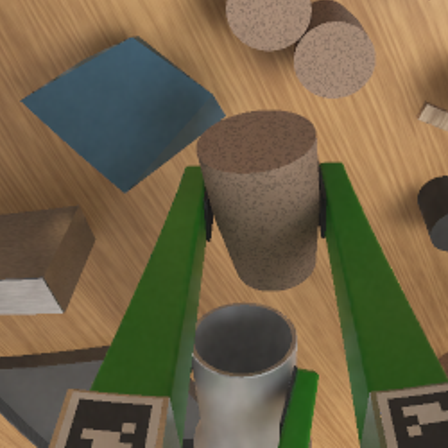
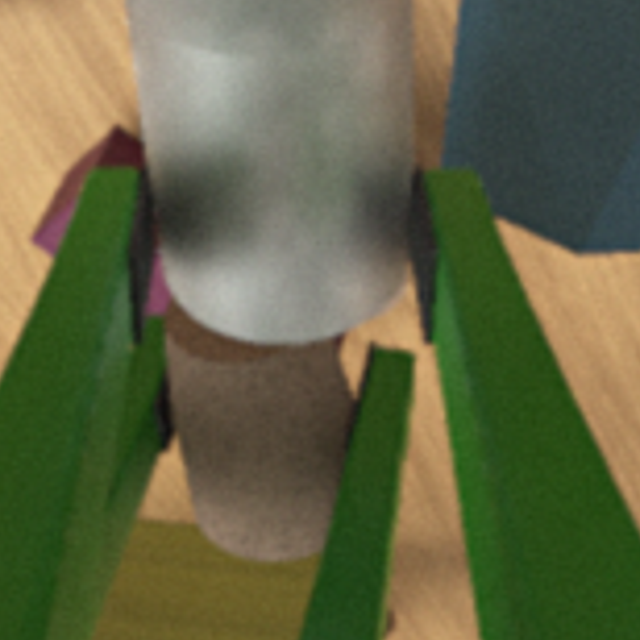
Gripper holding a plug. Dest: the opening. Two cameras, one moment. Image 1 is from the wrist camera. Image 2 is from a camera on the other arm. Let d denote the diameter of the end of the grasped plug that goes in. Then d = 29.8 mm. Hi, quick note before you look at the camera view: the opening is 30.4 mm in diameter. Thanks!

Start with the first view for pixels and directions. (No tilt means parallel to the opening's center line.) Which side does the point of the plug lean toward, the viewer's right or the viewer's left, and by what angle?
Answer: The viewer's right, 6°

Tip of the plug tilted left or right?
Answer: Right

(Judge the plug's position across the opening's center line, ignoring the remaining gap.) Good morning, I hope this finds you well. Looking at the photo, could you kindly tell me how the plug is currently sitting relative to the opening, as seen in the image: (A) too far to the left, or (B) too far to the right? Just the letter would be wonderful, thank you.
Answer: B

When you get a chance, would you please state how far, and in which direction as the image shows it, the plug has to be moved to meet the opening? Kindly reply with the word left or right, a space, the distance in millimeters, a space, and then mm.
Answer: left 10.8 mm

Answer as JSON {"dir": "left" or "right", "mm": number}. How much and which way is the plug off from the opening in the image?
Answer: {"dir": "right", "mm": 10.8}

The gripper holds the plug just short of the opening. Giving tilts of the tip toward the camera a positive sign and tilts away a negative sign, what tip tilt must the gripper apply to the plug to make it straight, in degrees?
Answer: +3°

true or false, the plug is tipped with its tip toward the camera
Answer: false

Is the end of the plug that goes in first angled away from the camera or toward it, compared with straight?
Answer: away

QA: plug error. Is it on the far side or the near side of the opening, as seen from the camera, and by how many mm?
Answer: Far side, 9.1 mm

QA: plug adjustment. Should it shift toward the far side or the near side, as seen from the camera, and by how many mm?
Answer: Near side, 9.1 mm

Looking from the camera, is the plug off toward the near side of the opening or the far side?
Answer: Far side
